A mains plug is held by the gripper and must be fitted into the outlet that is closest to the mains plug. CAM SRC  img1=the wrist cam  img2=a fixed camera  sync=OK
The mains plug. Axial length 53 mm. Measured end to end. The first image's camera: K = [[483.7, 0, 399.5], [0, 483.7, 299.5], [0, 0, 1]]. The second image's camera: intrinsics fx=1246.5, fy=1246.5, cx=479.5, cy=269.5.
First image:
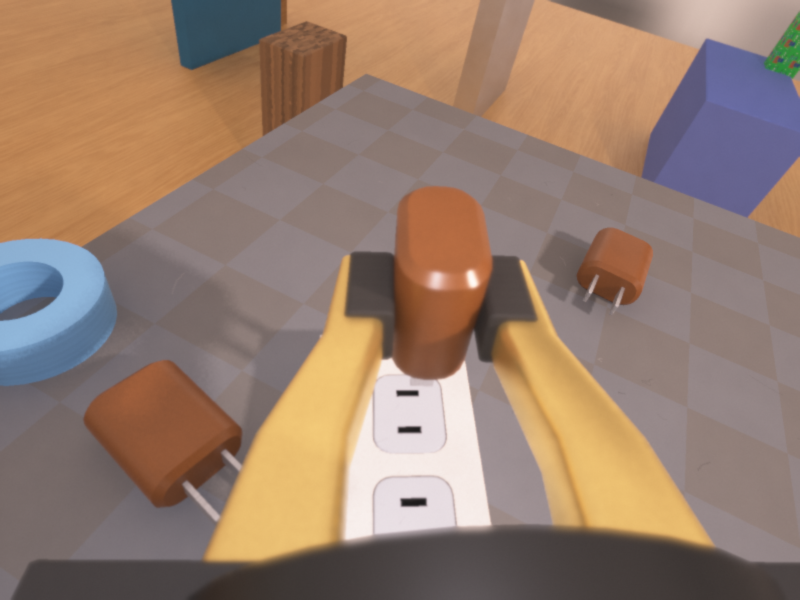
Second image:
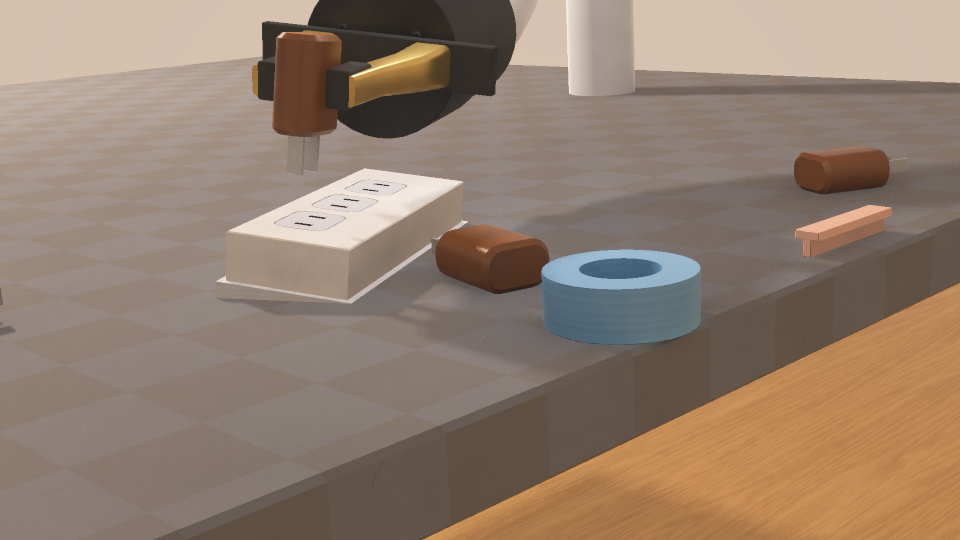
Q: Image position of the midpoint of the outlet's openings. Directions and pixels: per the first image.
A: x=408, y=411
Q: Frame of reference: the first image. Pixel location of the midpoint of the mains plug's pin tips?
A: x=420, y=364
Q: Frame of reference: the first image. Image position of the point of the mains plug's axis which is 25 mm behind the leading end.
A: x=429, y=311
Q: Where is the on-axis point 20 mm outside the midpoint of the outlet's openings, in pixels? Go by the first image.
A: x=413, y=373
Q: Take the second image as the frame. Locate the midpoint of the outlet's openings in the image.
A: x=310, y=220
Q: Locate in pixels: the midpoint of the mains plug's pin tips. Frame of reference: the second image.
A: x=302, y=173
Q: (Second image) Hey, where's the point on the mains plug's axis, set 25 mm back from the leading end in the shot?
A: x=305, y=107
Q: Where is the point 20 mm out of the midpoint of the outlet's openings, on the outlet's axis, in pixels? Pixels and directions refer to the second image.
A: x=311, y=170
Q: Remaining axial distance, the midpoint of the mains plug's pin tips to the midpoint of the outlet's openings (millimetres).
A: 19.3 mm
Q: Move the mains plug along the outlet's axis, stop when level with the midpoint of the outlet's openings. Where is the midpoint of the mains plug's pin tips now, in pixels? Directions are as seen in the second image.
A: x=301, y=221
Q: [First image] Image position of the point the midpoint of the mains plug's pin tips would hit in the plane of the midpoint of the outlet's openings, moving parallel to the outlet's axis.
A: x=415, y=400
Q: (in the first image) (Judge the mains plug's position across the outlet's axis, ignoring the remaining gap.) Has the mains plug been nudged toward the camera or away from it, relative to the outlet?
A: Away from it
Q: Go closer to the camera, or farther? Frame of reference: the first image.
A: Closer.
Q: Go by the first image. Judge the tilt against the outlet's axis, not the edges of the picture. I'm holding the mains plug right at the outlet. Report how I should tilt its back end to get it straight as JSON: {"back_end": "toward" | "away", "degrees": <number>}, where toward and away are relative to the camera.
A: {"back_end": "away", "degrees": 4}
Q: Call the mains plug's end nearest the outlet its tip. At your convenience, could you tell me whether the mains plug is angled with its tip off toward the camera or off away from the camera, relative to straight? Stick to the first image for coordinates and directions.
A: Away
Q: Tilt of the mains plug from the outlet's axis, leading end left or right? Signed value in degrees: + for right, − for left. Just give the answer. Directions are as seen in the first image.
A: -1
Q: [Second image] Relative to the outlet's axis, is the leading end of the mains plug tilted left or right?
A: Left
